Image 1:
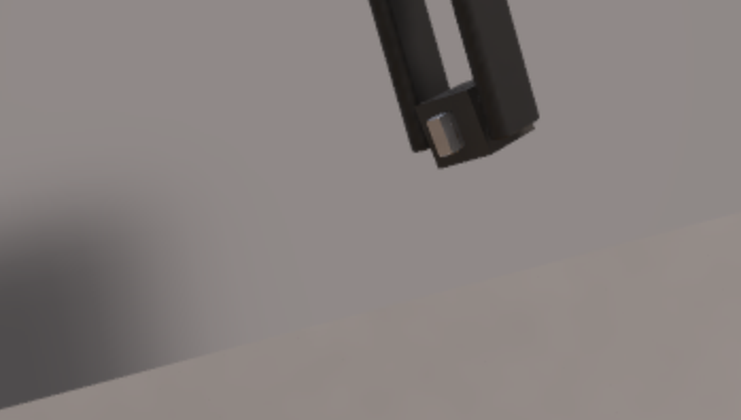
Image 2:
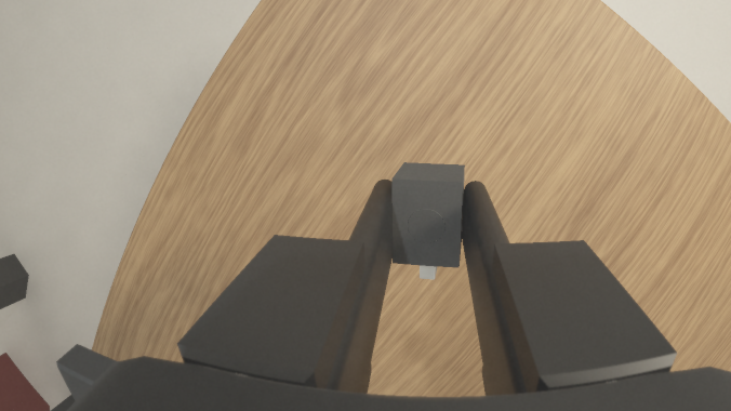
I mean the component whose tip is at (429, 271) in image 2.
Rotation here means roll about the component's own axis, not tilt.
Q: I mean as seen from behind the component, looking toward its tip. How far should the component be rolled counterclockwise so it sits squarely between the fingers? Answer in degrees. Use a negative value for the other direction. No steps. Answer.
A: 6
